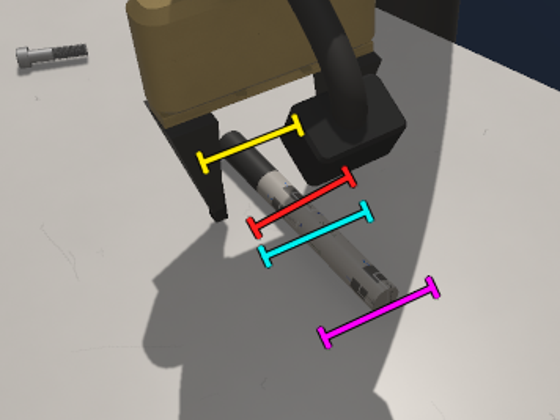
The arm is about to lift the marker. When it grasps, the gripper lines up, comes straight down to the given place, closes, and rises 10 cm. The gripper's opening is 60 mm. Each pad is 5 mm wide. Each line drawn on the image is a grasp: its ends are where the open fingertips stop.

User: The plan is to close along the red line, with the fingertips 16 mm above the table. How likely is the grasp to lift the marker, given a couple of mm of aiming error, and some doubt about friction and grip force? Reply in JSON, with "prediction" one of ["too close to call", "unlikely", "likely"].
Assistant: {"prediction": "unlikely"}
